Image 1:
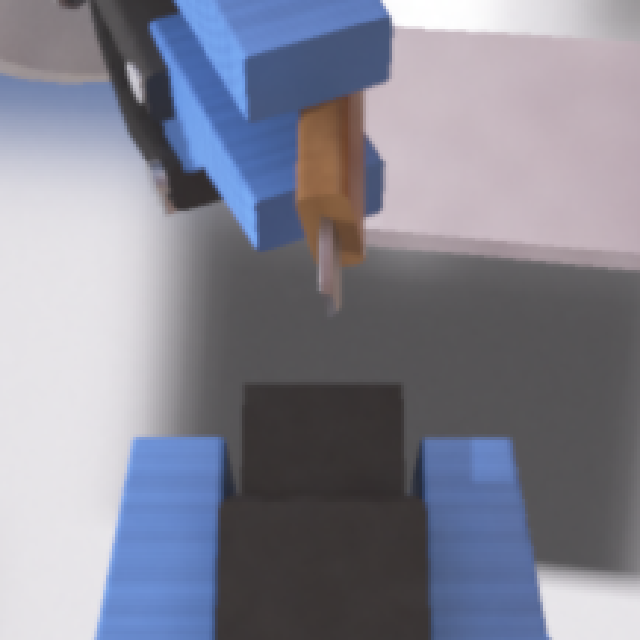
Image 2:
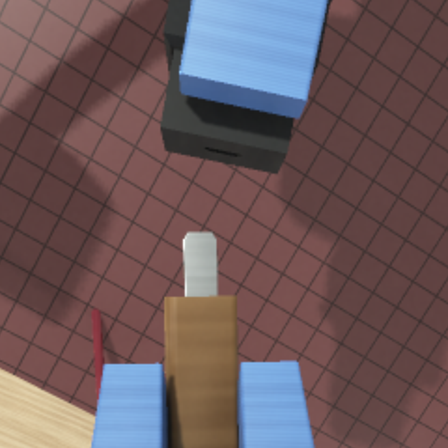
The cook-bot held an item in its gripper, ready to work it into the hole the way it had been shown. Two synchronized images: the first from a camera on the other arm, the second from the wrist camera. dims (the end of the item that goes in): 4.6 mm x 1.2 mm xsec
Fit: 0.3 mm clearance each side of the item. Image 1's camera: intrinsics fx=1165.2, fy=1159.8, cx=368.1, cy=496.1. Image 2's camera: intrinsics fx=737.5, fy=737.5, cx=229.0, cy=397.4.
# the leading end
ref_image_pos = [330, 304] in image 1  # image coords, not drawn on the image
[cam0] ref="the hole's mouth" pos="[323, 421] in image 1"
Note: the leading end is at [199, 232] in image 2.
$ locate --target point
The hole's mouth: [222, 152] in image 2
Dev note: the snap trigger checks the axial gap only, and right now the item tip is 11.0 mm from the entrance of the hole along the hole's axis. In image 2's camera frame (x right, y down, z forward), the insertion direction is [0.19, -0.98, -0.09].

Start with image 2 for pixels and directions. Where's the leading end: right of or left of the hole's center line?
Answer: Left

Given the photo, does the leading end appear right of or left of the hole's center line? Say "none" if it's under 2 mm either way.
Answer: none

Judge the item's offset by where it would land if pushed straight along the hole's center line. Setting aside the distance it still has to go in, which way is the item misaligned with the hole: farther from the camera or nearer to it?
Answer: Farther

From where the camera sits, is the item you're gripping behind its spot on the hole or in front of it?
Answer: Behind

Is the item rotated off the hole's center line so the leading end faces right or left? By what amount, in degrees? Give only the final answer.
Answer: 11.8 degrees left

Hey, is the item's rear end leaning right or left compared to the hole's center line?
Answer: Right

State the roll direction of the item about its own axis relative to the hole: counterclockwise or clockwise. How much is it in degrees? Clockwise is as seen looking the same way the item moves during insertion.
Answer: 12.9 degrees clockwise
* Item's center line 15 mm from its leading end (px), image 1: [331, 183]
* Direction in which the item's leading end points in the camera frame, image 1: [0.01, 0.86, -0.51]
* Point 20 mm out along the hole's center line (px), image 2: [194, 299]
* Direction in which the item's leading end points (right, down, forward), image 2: [-0.01, -0.99, -0.11]
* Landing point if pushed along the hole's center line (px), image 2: [214, 151]
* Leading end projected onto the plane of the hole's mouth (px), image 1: [330, 416]

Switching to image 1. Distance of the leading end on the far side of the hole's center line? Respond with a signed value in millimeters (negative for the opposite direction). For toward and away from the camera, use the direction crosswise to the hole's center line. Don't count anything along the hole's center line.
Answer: -1.1

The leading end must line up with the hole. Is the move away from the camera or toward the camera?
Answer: Away
